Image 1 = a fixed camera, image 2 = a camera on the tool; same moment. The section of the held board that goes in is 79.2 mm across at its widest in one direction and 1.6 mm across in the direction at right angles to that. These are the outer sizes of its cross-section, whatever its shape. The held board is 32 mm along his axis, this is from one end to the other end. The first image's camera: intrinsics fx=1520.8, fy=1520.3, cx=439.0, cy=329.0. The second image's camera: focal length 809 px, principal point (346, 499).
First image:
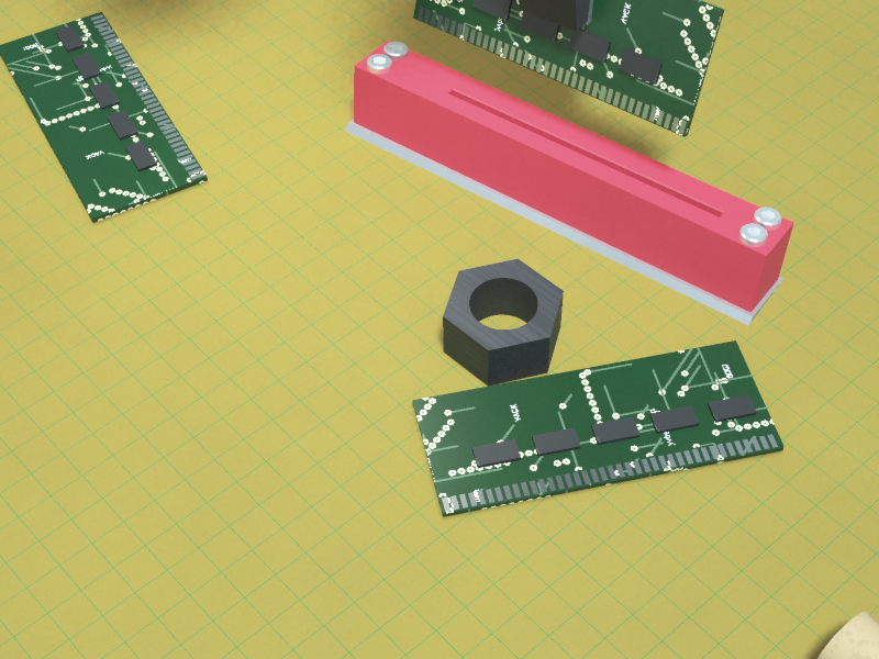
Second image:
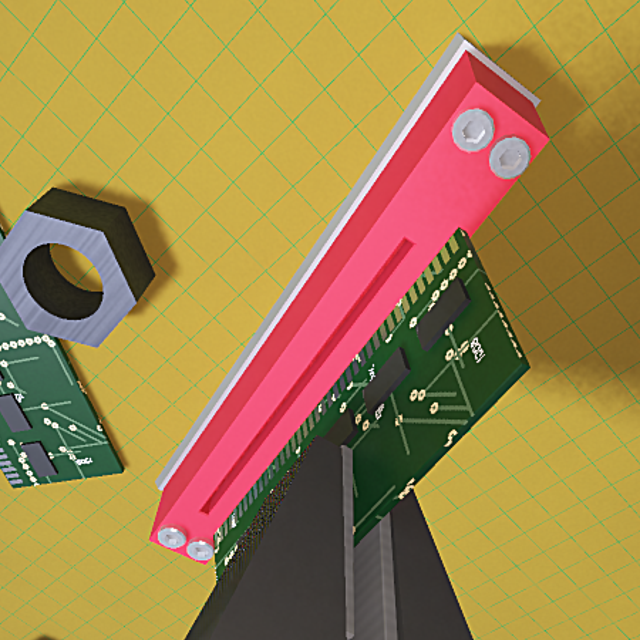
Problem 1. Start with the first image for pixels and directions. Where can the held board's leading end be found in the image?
(545, 74)

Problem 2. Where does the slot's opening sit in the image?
(580, 150)

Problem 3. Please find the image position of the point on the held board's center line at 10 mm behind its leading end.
(553, 37)

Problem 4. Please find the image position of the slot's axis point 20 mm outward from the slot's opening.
(590, 84)

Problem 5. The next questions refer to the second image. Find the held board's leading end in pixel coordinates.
(320, 405)

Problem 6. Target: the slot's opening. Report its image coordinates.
(292, 396)

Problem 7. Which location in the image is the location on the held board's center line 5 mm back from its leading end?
(324, 425)

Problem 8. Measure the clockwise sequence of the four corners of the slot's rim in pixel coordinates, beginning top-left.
(400, 244), (409, 251), (210, 512), (202, 508)

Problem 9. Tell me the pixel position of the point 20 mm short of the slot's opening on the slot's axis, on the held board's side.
(284, 459)

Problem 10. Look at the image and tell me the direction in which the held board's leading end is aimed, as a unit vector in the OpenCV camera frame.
[-0.16, -0.75, 0.65]

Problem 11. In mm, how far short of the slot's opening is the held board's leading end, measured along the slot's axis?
17.5 mm

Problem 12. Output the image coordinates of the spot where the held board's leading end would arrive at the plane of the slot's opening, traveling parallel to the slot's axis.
(324, 352)

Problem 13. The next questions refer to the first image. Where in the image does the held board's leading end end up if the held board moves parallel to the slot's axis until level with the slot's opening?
(538, 131)

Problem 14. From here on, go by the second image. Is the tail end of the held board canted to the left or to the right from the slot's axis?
right

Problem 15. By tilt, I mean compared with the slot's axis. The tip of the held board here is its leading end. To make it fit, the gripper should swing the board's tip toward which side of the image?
Right

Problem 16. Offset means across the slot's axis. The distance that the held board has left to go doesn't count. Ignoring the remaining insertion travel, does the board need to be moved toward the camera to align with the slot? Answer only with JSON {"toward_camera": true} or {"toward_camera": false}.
{"toward_camera": false}

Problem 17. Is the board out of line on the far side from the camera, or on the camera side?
On the camera side, 11.3 mm.

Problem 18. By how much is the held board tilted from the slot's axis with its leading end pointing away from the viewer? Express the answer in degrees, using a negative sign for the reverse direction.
-5

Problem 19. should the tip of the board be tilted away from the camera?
yes
